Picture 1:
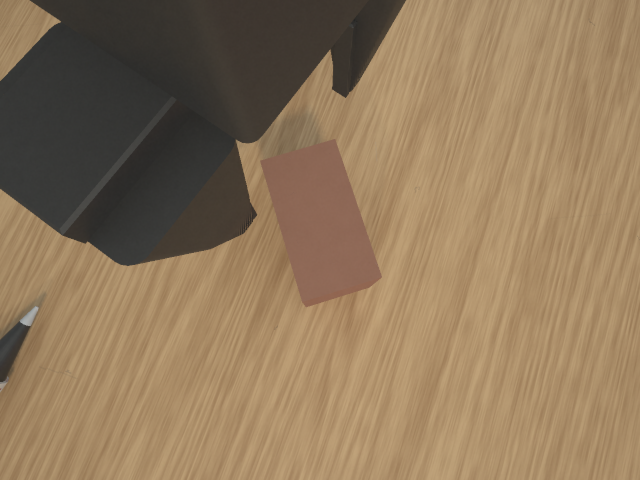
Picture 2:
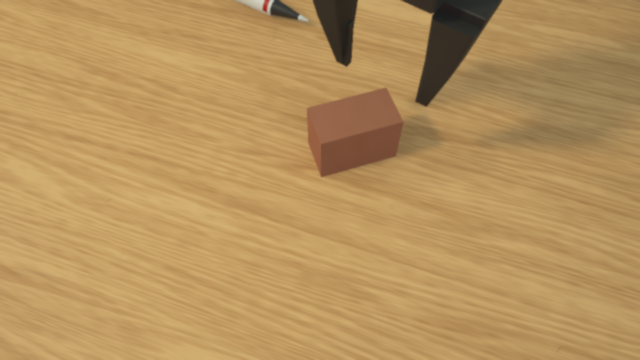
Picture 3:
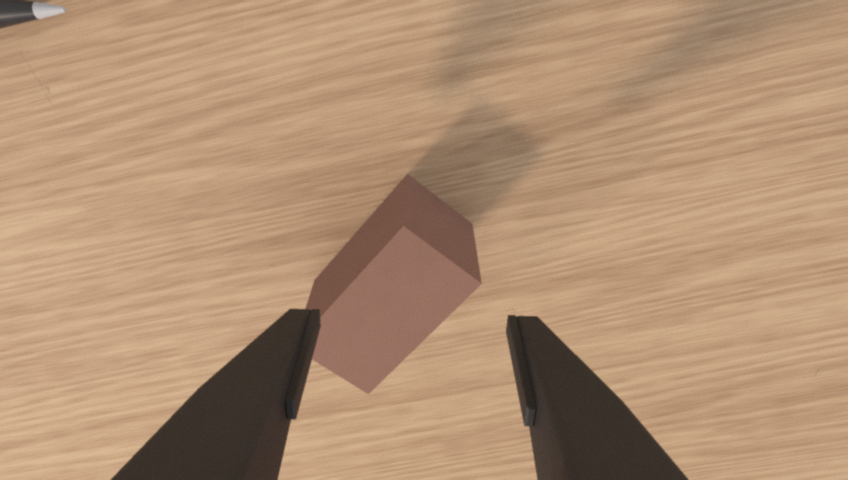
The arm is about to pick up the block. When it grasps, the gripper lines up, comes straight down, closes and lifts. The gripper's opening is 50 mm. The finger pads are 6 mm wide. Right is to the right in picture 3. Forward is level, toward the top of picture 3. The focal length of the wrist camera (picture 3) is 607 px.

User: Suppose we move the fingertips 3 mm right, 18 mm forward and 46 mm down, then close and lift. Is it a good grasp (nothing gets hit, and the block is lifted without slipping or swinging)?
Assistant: No

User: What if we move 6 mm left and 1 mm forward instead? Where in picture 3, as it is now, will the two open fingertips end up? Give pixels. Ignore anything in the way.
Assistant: [296, 314] and [483, 320]

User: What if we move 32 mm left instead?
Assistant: [202, 316] and [389, 322]

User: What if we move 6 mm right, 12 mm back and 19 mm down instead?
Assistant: [352, 313] and [516, 318]

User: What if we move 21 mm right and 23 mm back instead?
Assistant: [401, 382] and [576, 387]

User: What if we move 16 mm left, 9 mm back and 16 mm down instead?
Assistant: [279, 311] and [446, 316]

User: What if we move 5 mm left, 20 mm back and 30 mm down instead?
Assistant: [323, 314] and [475, 319]

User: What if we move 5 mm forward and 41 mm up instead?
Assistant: [287, 414] and [531, 421]
